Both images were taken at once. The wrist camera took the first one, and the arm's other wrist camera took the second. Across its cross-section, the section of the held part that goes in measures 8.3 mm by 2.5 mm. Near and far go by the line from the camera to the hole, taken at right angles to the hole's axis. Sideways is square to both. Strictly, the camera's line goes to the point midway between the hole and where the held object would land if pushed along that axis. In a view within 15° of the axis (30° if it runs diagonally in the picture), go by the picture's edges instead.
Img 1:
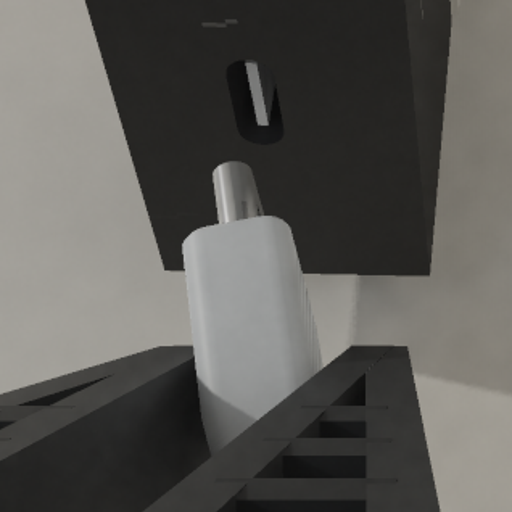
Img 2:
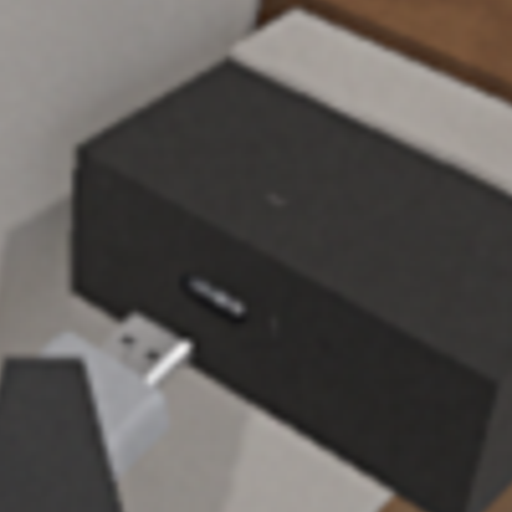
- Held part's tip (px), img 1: (239, 196)
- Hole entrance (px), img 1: (255, 103)
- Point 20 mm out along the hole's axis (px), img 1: (213, 348)
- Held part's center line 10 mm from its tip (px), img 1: (256, 321)
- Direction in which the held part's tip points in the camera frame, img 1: [-0.24, -0.78, 0.58]
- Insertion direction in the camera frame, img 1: [0.00, -0.79, 0.62]
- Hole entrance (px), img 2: (211, 300)
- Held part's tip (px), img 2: (162, 335)
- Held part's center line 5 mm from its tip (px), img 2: (130, 365)
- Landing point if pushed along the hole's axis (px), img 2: (211, 300)
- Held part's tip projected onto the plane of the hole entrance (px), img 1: (255, 103)

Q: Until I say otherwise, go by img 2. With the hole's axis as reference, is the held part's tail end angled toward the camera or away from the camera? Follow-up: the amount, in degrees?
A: 12° away

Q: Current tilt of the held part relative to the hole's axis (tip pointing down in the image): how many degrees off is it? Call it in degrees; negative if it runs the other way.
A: -7

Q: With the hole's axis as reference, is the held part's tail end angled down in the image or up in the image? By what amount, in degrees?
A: 7° down

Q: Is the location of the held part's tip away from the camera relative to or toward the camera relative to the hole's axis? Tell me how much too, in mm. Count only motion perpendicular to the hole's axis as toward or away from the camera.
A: 0.0 mm
